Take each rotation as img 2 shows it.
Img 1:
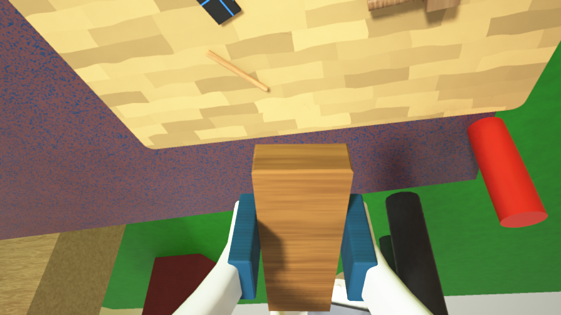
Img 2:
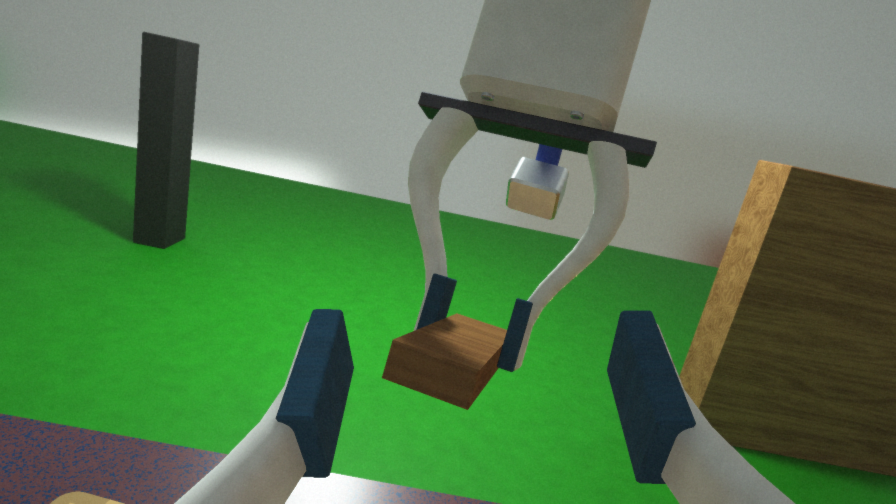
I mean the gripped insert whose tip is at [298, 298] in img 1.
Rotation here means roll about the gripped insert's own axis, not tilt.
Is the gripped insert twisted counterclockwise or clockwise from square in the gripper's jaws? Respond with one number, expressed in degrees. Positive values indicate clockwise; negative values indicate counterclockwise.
1

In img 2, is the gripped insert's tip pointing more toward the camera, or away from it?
Toward
